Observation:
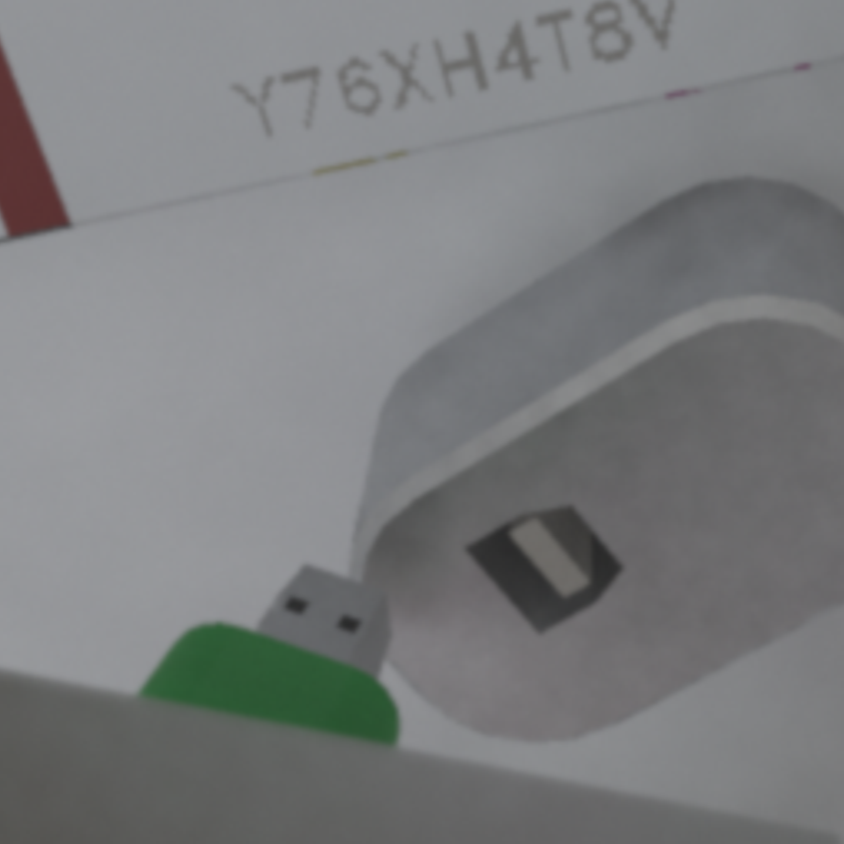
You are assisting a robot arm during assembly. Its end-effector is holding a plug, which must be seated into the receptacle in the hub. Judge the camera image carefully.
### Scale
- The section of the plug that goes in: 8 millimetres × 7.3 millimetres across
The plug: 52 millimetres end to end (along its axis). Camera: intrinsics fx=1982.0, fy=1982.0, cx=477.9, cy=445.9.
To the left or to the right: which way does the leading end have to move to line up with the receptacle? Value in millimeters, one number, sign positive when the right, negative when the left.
13.8
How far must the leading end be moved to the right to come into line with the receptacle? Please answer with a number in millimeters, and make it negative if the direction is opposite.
13.8
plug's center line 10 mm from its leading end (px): [289, 696]
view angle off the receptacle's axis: 35°
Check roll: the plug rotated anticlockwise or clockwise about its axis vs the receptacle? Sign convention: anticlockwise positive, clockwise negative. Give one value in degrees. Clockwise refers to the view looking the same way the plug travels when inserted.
39
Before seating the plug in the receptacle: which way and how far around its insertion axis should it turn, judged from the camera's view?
clockwise 39°
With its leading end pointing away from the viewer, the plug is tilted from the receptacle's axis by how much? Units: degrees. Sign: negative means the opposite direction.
8
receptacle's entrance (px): [549, 564]
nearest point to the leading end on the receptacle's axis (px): [547, 609]
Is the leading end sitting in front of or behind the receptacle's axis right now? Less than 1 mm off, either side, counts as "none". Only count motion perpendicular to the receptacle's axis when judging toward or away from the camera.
behind
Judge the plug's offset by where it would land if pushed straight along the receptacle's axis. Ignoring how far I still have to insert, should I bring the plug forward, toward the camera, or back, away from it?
I should bring it forward.
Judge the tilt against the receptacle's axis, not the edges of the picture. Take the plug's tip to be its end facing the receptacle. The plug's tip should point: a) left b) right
a
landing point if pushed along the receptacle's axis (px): [342, 577]
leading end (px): [333, 622]
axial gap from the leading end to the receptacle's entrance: 5.2 mm
